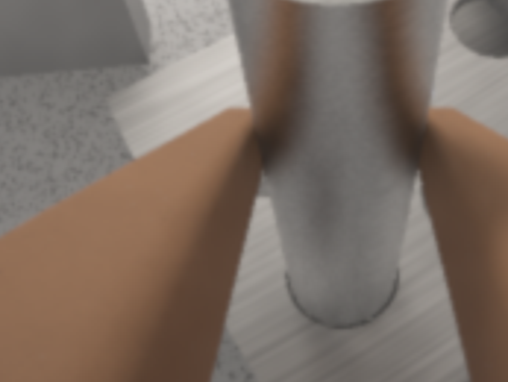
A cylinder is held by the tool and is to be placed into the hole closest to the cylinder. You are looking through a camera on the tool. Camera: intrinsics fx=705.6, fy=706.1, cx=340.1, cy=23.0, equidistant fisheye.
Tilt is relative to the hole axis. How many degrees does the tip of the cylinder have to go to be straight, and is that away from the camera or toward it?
2°, away from the camera

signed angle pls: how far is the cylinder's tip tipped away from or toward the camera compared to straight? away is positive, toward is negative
-2°

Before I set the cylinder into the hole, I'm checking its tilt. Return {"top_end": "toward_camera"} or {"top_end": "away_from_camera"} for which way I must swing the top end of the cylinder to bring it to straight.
{"top_end": "toward_camera"}
